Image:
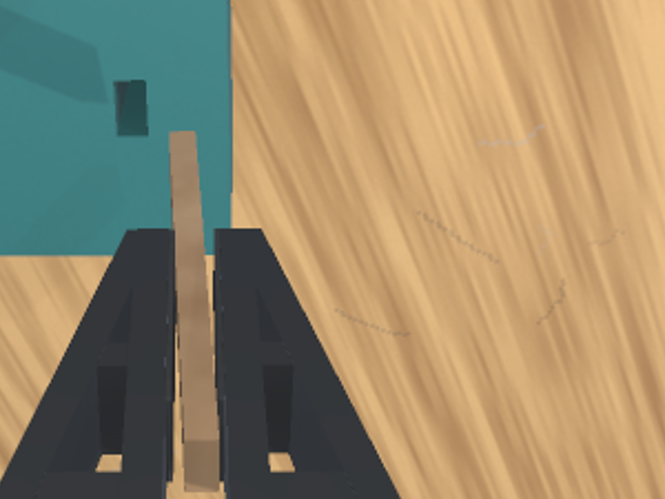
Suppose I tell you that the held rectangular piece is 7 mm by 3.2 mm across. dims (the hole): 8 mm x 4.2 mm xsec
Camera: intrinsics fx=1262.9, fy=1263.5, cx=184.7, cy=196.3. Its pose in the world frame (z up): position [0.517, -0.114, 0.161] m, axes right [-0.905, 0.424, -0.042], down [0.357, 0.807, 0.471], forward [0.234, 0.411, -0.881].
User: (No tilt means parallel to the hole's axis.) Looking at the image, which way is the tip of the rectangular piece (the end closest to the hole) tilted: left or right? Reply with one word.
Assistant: left
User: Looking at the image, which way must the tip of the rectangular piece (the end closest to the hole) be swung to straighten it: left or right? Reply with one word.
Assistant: right
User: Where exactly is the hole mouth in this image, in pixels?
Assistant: (131, 108)
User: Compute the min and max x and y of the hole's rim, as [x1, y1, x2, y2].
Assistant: [113, 80, 148, 136]
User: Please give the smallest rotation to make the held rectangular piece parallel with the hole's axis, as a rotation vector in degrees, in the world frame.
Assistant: [9, 1, 0]
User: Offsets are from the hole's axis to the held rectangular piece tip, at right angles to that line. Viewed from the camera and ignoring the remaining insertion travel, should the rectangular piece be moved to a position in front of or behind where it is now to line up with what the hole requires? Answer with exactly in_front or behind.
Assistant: in_front
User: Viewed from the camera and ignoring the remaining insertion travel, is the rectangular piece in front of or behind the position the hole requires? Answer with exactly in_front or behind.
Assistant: behind
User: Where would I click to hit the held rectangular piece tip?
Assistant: (182, 155)
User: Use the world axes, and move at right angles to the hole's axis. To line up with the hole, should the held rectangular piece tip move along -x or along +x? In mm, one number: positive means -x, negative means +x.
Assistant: -5.7
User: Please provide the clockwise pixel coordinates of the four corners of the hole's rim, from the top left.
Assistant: (113, 80), (145, 80), (148, 136), (116, 136)
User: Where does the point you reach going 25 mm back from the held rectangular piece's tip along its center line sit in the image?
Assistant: (190, 285)
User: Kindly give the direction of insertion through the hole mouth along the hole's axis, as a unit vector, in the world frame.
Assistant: [0.00, 0.00, -1.00]
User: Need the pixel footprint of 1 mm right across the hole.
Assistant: 7.7
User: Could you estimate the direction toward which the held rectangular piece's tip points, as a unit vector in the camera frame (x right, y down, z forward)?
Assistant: [-0.04, -0.59, 0.81]
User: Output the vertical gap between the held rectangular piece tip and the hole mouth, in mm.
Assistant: 9.7
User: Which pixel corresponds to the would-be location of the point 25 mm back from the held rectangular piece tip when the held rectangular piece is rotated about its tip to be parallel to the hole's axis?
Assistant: (172, 258)
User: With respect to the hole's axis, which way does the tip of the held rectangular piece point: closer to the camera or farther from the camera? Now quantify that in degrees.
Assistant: 7° closer
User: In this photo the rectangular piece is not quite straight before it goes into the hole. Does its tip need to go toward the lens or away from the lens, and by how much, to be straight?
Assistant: Away from the lens, 7°
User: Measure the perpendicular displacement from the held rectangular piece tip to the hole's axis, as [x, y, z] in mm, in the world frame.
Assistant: [5.7, -4.6, 0.0]
